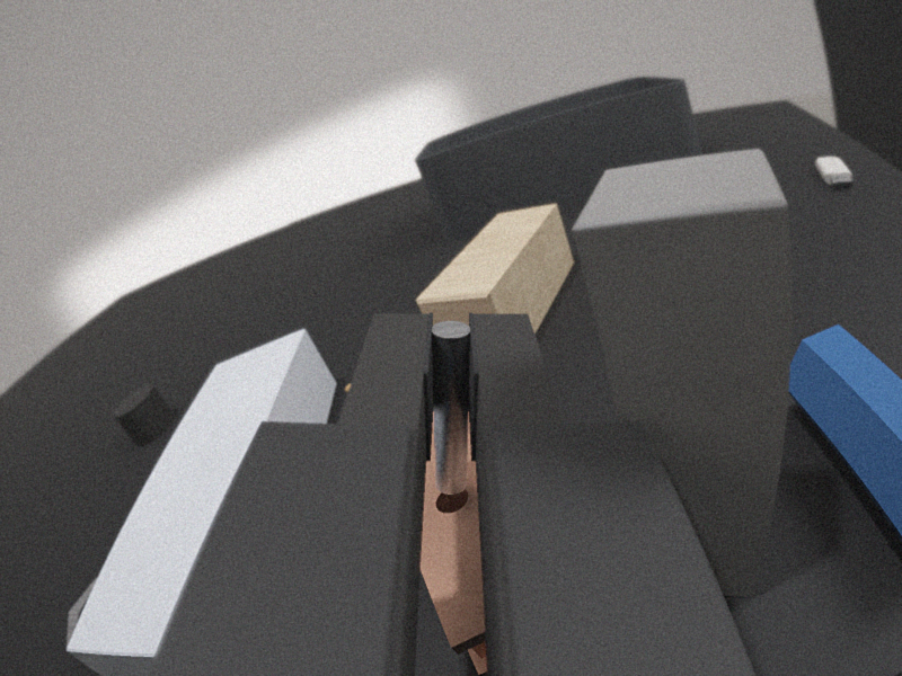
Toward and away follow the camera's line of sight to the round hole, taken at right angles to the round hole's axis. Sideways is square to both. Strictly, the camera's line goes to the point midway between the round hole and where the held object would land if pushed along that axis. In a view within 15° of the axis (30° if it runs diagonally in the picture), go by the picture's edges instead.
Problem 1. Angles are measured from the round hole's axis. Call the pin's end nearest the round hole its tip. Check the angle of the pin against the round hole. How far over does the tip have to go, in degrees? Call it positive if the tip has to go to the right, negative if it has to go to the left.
+20.0°
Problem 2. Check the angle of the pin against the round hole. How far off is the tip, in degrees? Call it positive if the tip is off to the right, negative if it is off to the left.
-20.0°
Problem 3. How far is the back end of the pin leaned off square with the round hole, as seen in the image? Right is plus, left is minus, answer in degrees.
20.0°
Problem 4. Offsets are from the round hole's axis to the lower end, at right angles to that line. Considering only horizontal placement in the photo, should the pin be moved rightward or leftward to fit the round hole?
It should be moved leftward.
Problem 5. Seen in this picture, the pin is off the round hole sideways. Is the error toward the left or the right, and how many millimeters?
Toward the right, 1.8 mm
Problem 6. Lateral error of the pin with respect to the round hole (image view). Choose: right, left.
Right
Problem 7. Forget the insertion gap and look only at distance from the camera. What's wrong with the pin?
Too far from the camera.
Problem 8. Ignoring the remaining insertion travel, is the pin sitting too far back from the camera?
Yes.
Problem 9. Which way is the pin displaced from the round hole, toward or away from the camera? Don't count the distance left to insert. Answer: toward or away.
away
